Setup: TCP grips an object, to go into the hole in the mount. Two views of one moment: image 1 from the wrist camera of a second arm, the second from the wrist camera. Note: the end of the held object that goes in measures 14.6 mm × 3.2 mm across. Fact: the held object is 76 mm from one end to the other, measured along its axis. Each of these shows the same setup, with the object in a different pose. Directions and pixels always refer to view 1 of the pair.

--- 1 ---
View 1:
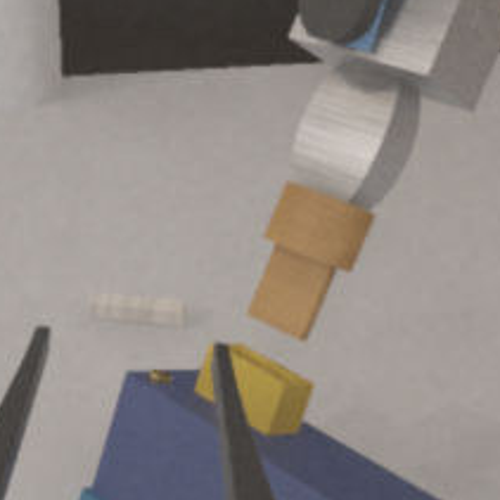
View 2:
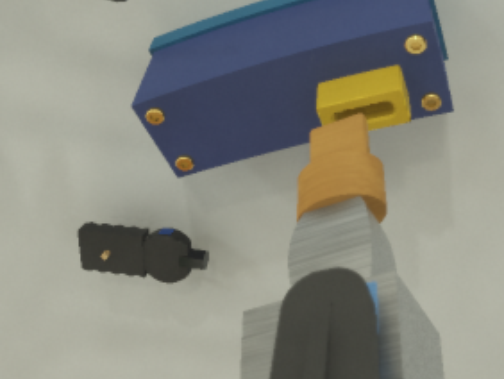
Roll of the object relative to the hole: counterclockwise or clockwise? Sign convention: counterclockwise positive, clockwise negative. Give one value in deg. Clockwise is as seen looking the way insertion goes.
7.5
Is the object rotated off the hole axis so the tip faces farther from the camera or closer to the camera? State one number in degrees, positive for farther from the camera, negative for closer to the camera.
-6.2

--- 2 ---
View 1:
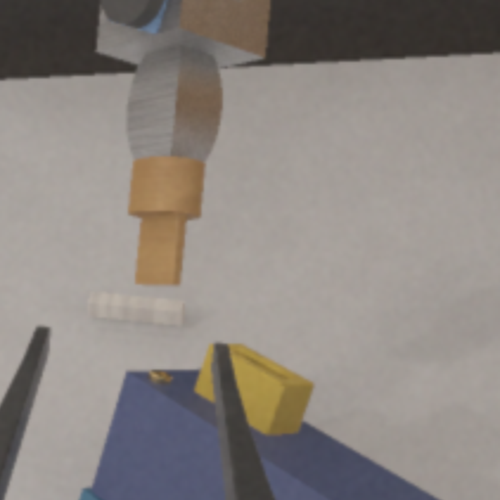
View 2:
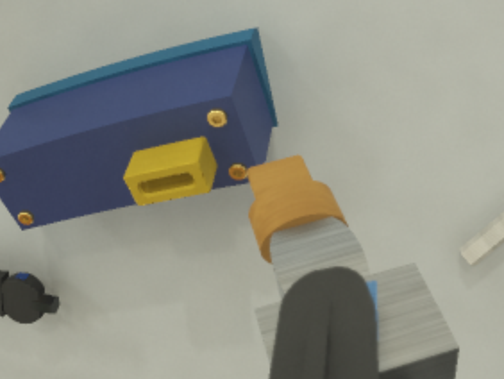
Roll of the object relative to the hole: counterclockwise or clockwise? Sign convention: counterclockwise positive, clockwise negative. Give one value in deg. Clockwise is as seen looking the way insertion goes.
-7.0
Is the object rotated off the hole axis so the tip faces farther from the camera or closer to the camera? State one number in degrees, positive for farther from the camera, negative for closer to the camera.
-15.3

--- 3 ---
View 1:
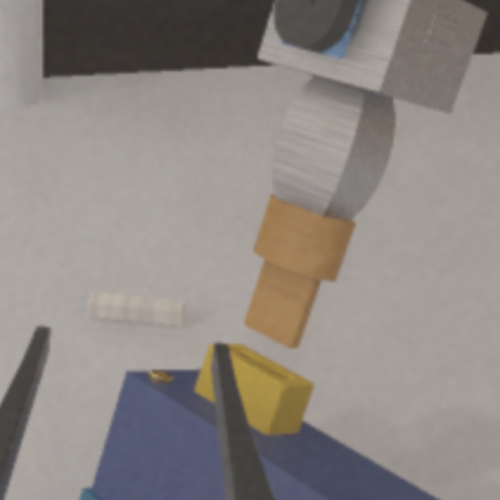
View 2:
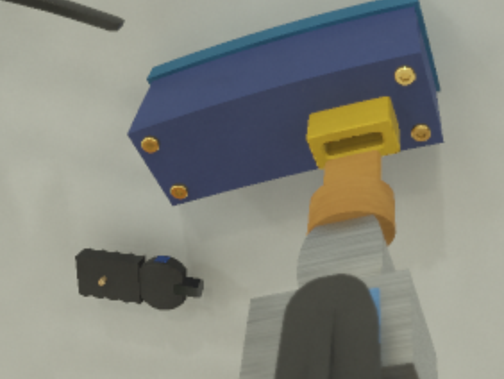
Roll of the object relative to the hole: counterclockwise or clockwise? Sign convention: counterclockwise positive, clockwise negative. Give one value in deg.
0.0
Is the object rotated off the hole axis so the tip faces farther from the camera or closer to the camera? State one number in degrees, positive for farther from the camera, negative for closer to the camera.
0.0

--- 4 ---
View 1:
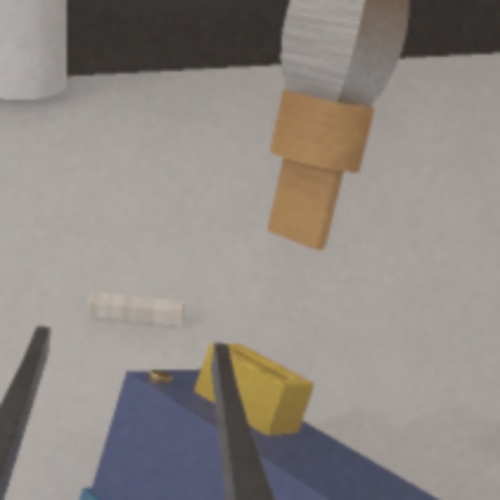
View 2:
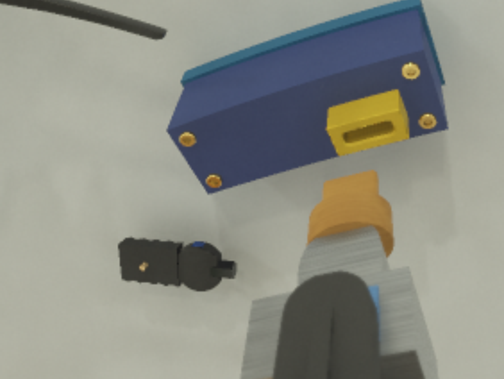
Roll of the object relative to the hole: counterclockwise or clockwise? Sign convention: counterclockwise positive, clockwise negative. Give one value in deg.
-2.8
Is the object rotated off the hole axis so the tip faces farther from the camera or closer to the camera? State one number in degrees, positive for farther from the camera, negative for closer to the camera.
2.7
